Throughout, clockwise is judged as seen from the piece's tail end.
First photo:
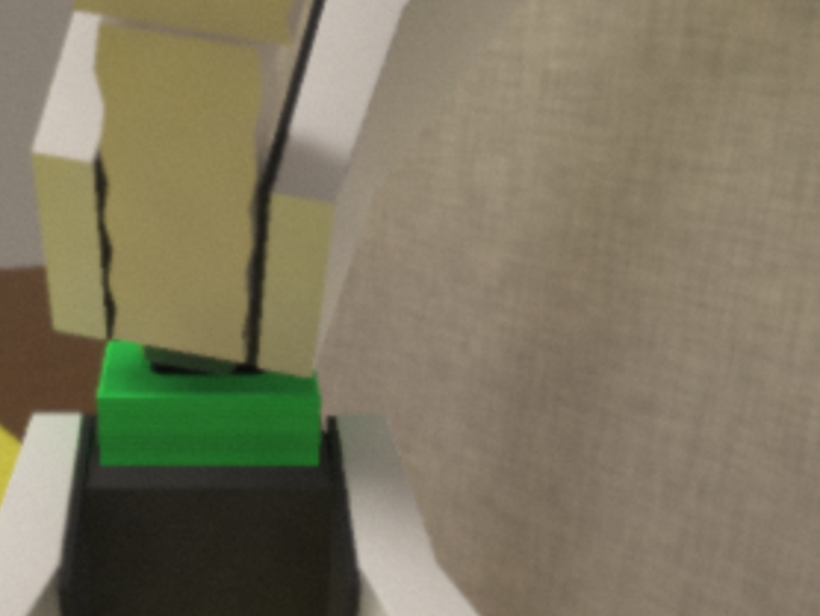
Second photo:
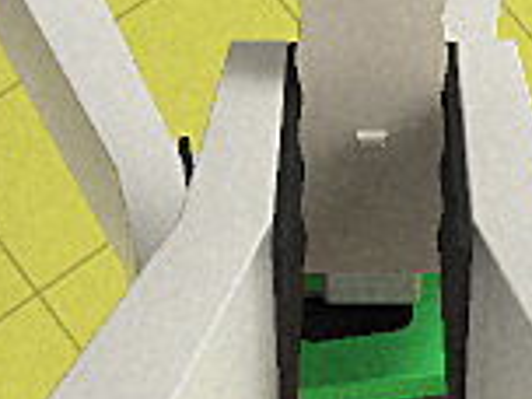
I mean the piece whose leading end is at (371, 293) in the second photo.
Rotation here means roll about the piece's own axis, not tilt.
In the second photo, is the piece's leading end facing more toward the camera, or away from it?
away
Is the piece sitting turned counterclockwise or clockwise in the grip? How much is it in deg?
0°
